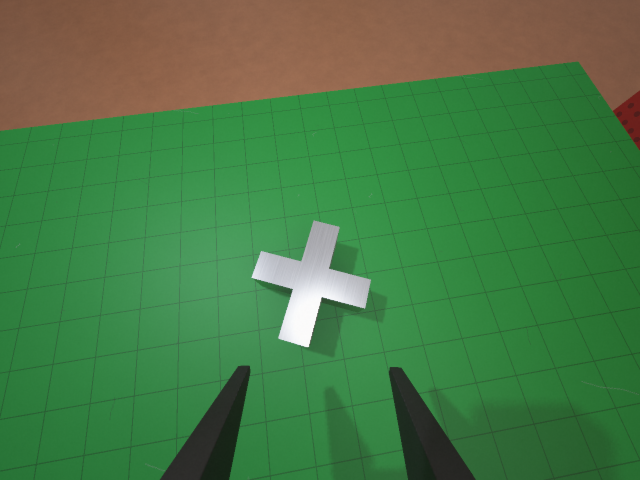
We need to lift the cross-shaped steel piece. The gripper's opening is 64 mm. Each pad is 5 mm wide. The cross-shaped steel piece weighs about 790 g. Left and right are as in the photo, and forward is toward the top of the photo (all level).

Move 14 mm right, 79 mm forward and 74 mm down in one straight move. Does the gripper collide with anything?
Yes.

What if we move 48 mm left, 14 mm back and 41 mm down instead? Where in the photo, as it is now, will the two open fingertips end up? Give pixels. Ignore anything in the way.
(184, 385) and (292, 386)

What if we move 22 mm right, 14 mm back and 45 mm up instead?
(283, 444) and (512, 446)
